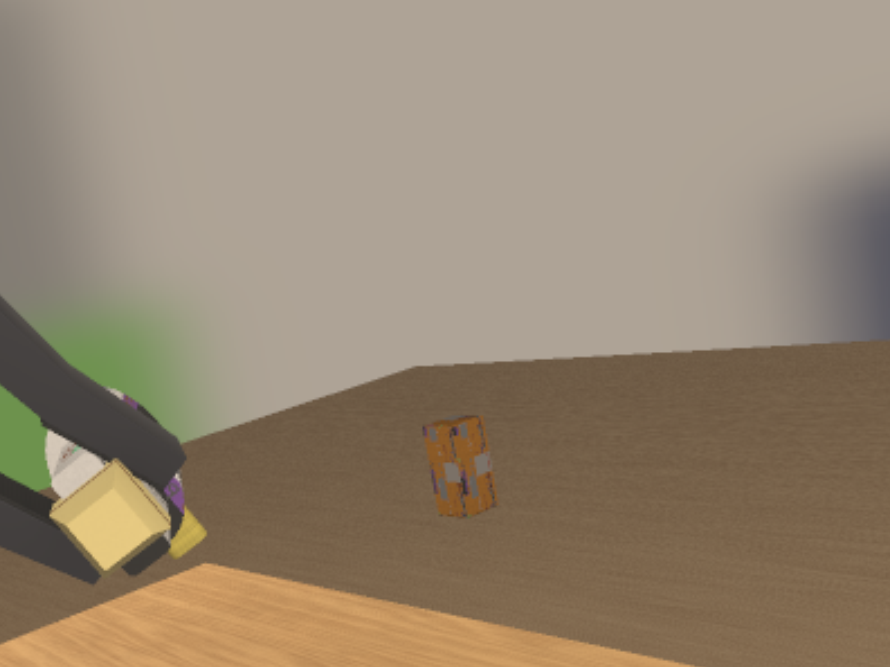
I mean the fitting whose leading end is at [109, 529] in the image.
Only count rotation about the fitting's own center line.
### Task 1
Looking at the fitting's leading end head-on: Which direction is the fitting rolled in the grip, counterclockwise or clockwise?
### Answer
clockwise
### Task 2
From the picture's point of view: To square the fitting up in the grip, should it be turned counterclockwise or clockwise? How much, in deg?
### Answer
counterclockwise, 16°
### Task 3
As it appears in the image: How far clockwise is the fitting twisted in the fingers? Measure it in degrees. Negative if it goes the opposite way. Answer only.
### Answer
+16
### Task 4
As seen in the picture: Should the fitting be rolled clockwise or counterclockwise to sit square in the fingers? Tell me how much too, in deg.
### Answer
counterclockwise, 16°
